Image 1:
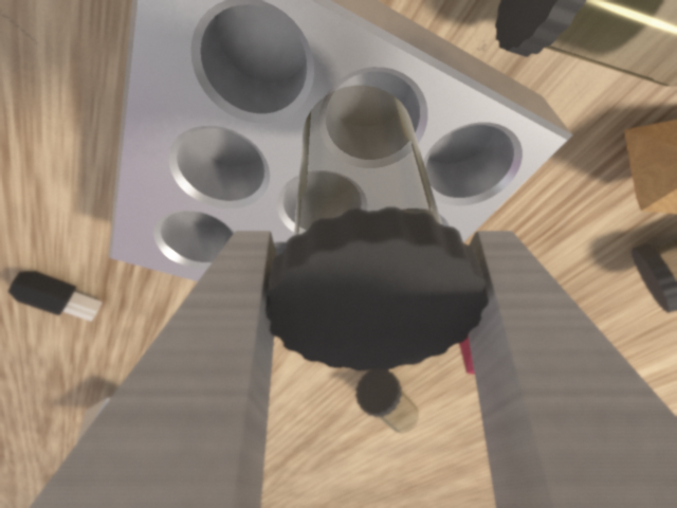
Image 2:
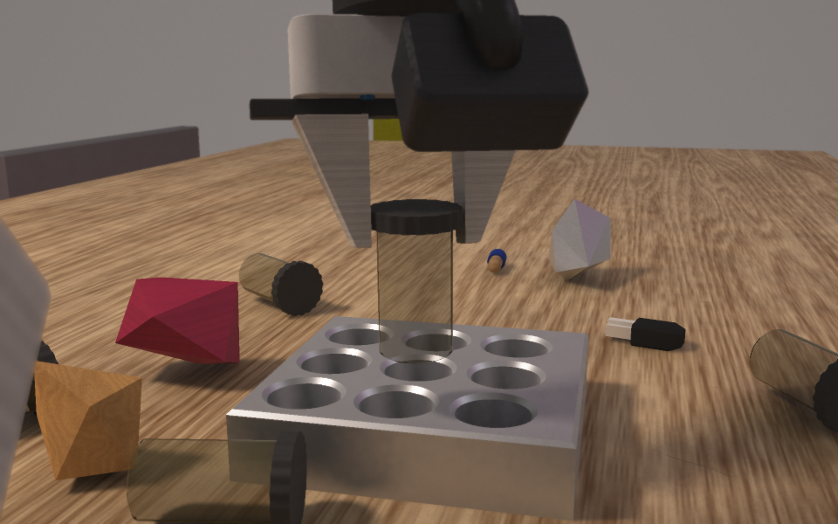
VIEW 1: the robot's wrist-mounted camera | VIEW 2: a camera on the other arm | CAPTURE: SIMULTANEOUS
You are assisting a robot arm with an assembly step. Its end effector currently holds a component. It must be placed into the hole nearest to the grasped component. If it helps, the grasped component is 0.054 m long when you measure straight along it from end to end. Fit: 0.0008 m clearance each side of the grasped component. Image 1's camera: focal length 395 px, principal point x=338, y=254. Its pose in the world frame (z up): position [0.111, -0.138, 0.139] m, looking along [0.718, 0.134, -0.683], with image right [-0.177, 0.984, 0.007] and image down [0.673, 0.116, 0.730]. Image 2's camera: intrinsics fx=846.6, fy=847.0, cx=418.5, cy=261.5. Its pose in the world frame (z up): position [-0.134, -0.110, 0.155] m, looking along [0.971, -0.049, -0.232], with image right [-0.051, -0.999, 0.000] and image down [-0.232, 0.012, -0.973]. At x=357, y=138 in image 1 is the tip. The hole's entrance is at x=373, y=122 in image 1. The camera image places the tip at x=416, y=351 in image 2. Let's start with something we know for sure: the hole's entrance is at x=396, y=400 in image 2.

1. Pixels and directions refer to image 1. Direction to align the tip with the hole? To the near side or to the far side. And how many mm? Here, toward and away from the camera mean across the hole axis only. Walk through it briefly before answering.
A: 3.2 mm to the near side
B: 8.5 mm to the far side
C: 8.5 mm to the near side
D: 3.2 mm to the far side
Image 1: tip at x=357, y=138, hole at x=373, y=122
Image 2: tip at x=416, y=351, hole at x=396, y=400
Let g be the gap along the axis, d the offset away from image 1's camera, and s the offset to the right in image 1
s ≈ -4.7 mm
In image 1 it looks 3.0 mm out along the axis: 0.48 g + 0.87 d + 0.03 s = 3.0
In image 2 it looks 17.7 mm out along the axis: 0.92 g + 0.36 d - 0.13 s = 17.7
Solving: g = 21.9 mm, d = -8.5 mm
Answer: B
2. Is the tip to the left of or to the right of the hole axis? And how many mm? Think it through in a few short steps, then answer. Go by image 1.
Tip at x=357, y=138, hole at x=373, y=122
Gap along the axis ≈ 21.9 mm
Pushed straight in, it lands at x=354, y=97
Its miss has a component of 16.1 px left
Scale that way ≈ 3.42 px/mm
Offset = 16.1 / 3.42 = 4.7 mm
Answer: 4.7 mm left
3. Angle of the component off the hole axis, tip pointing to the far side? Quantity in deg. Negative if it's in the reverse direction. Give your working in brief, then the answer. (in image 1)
Tip at x=357, y=138
50 mm back along its center line: x=373, y=298
If it were straight, that would be at x=369, y=300
The difference has a component of 2.2 px to the near side
At about 3.69 px/mm, that's 2.2 / 3.69 = 0.6 mm
Its rear end leans asin(0.6 / 50) = 1° that way, so its tip points to the far side
Answer: +1
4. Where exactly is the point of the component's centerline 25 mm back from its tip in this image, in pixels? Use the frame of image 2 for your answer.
x=415, y=286
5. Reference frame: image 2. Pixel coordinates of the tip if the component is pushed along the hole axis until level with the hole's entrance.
x=416, y=407
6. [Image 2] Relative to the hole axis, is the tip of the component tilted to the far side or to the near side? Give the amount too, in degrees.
1° to the far side
